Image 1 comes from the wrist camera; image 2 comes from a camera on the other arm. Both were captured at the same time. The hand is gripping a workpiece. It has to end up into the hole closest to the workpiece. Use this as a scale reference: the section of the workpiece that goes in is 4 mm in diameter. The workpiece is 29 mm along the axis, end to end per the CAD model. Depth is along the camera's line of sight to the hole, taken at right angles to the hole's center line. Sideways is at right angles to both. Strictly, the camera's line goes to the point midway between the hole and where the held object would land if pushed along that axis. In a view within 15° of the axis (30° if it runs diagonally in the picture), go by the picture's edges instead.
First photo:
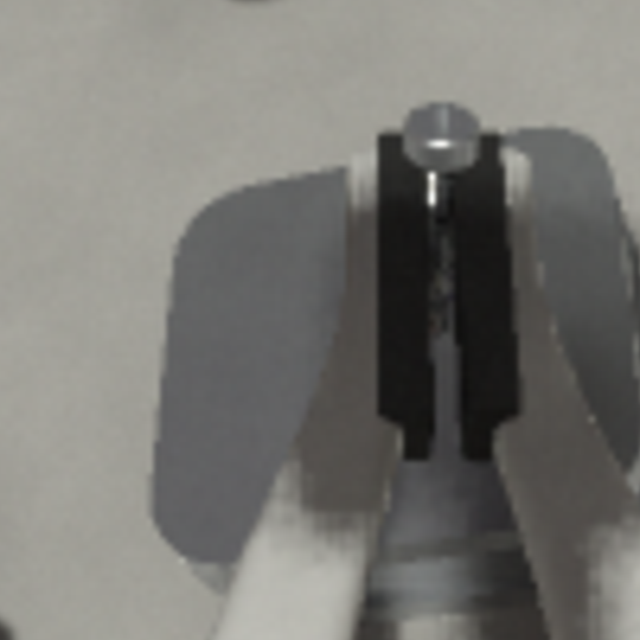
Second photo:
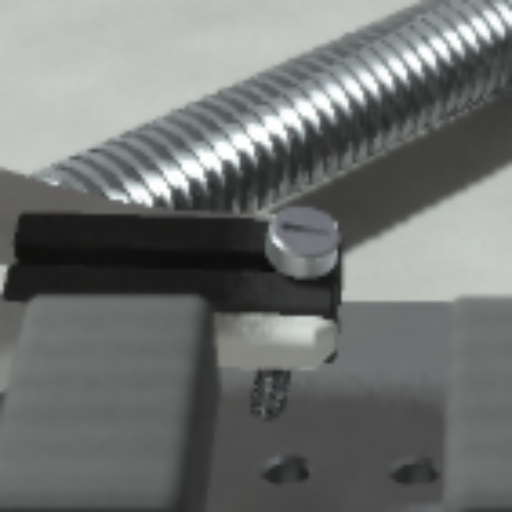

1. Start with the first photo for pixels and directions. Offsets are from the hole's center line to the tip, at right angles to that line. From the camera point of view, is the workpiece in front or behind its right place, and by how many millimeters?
In front, 0.8 mm

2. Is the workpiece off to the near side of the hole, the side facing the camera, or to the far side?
near

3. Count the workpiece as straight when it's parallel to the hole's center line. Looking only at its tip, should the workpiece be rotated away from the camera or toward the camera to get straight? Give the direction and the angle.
Away from the camera, 5°

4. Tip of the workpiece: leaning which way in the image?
Left

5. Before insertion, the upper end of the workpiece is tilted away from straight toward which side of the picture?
Right

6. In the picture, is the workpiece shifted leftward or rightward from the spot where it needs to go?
It's shifted leftward.

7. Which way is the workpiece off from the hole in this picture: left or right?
left
